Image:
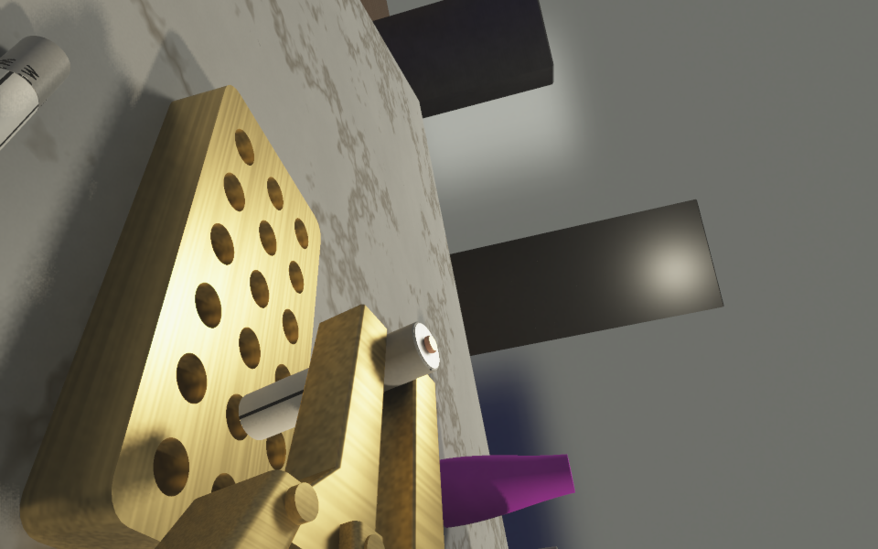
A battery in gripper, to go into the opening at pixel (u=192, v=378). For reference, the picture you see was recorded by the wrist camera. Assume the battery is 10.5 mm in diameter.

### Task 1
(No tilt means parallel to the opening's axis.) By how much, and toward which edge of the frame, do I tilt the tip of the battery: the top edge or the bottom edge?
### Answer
10.2° toward the top edge
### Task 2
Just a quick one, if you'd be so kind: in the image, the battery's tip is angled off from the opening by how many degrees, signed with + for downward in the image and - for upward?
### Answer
+10.2°
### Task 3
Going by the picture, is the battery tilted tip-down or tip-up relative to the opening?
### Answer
tip-down
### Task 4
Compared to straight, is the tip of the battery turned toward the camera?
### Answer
No
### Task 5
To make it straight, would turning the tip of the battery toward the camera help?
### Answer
Yes
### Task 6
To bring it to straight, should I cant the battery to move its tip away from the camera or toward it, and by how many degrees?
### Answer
Tip toward the camera, 9.8°
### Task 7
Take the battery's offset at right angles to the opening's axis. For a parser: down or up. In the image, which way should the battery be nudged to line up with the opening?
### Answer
up
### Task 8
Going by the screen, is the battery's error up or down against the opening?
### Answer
The error is down on the screen.
